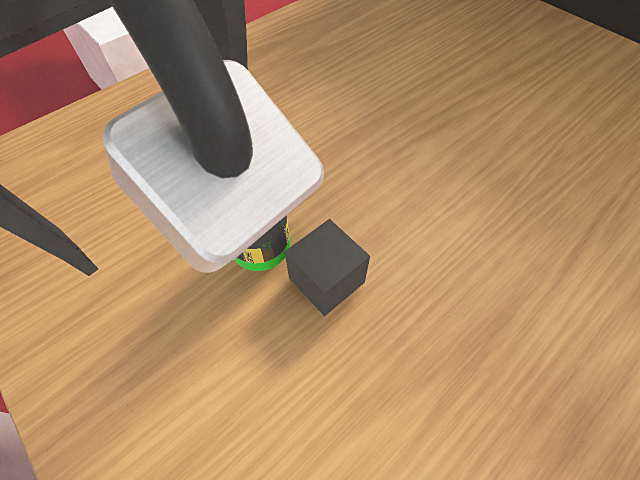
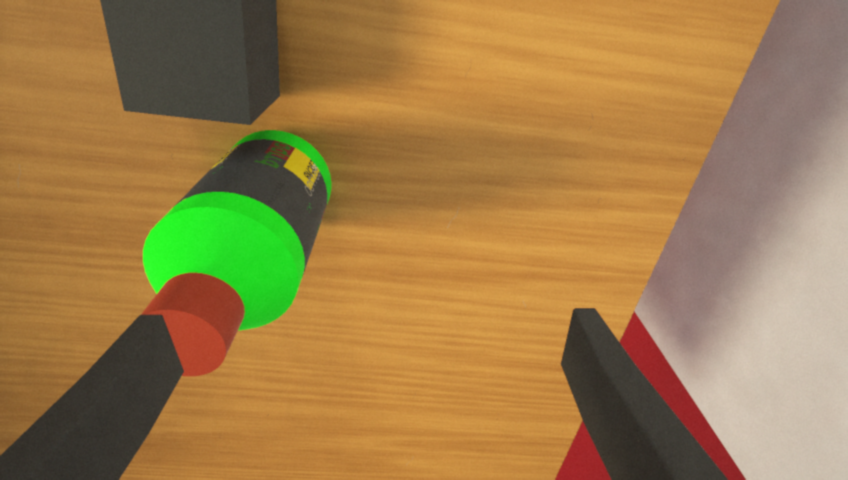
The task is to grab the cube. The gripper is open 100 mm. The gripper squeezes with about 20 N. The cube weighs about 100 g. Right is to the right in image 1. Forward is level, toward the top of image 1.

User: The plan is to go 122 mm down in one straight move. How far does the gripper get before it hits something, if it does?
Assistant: About 19 mm
